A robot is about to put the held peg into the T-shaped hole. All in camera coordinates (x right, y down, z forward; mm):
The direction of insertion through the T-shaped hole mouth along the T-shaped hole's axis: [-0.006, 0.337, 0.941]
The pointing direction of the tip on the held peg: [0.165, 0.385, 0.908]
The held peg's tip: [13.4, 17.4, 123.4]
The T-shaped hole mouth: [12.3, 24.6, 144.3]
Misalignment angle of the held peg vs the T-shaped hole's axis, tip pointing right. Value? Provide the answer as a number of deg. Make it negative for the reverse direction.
10

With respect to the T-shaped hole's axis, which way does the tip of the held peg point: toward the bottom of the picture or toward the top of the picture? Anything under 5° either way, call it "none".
none

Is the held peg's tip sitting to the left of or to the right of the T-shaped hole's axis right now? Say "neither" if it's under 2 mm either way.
neither

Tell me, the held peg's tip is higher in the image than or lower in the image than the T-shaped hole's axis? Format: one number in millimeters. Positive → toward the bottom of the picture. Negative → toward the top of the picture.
0.3
